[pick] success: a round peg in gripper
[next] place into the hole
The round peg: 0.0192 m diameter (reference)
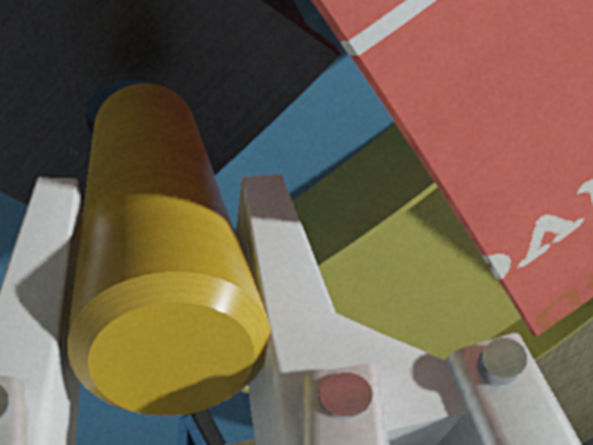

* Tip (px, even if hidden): [144, 127]
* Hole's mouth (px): [131, 116]
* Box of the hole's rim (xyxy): [85, 80, 176, 149]
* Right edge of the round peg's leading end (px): [183, 124]
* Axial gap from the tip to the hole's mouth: 1.12 cm
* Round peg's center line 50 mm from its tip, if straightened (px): [168, 354]
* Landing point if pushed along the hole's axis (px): [141, 93]
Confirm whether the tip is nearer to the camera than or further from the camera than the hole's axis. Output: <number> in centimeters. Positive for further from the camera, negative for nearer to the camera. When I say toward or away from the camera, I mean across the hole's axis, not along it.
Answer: -0.60
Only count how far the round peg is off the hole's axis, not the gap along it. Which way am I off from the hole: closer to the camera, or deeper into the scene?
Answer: Closer to the camera.
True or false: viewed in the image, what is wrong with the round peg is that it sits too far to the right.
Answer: True
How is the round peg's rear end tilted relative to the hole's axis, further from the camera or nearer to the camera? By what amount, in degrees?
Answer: Nearer, 20 degrees
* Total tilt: 20 degrees
